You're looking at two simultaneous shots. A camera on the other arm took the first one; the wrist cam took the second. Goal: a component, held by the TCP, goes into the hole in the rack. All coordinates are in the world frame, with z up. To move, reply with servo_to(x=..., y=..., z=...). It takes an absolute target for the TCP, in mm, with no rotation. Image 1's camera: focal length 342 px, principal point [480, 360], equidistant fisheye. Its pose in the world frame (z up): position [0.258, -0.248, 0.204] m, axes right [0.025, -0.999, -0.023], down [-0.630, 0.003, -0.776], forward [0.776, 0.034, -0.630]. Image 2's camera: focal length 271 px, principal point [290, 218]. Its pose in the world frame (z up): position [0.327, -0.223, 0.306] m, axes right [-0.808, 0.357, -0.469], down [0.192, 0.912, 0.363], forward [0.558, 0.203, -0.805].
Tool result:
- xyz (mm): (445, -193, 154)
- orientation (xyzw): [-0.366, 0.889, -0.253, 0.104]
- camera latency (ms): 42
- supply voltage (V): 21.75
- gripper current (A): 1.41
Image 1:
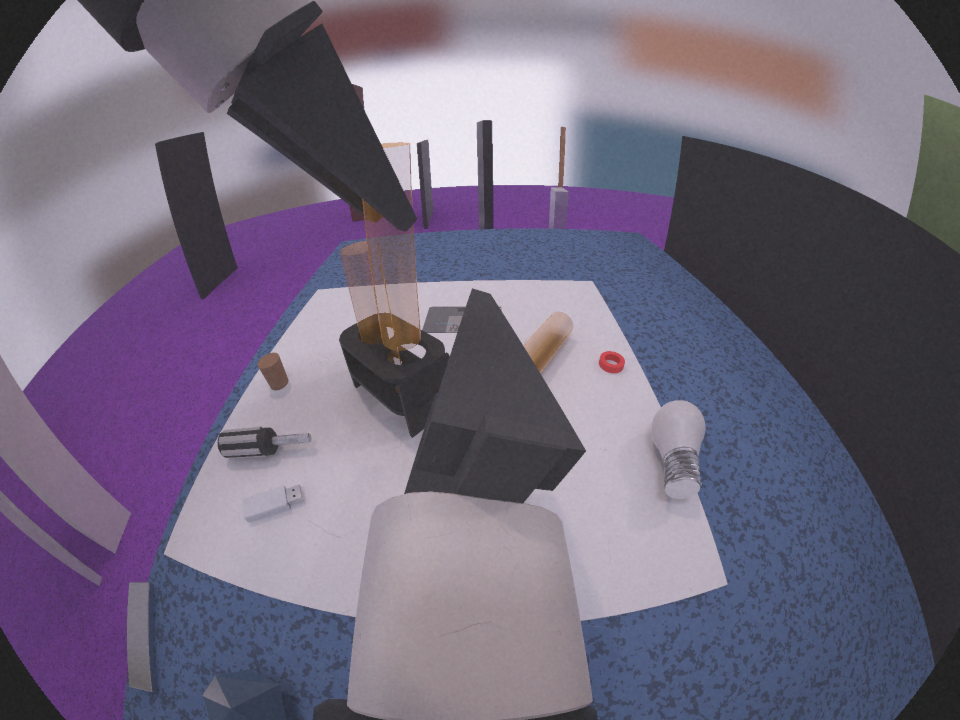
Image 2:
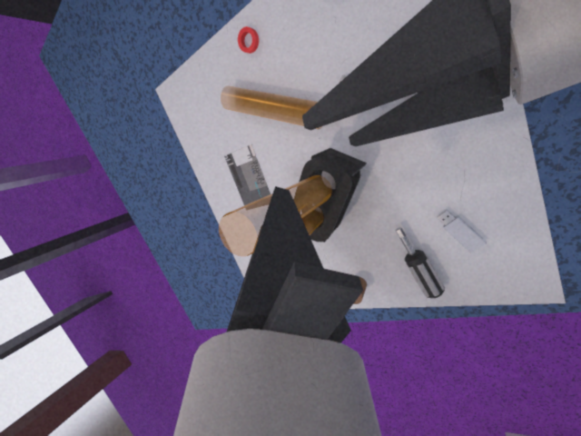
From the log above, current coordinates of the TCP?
(445, -193, 154)
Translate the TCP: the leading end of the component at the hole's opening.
servo_to(x=446, y=-194, z=143)
